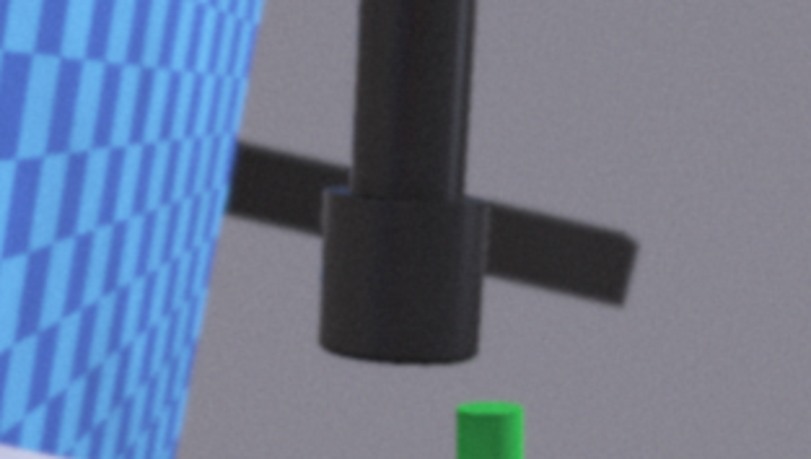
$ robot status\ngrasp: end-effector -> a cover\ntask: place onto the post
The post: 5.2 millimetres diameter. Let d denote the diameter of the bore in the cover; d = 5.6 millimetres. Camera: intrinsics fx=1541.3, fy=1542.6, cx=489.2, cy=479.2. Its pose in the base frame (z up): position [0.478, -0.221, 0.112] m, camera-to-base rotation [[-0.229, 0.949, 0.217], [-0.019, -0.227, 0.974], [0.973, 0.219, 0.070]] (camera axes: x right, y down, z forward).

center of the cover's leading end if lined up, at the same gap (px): (489, 347)
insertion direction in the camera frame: [0.00, 0.97, 0.23]
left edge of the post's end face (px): (455, 407)
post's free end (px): (489, 407)
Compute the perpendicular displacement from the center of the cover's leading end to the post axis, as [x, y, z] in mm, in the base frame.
[-1.6, 2.3, 6.7]
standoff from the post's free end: 4.7 mm
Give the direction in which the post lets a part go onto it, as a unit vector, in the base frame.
[0.97, 0.00, 0.23]
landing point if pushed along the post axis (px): (399, 413)
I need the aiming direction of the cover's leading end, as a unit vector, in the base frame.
[0.99, 0.02, 0.16]
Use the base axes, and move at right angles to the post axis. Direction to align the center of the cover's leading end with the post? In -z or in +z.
+z
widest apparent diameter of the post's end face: 67 px
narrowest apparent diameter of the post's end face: 12 px
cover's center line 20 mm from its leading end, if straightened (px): (394, 75)
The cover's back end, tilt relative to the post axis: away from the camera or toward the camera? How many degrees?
toward, 1°
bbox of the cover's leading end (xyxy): [317, 337, 478, 367]
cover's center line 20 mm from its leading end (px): (414, 76)
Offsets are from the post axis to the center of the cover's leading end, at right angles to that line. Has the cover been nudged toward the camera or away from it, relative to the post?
Toward it
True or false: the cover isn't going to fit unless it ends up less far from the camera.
False
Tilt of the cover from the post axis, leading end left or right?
left
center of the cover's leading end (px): (398, 351)
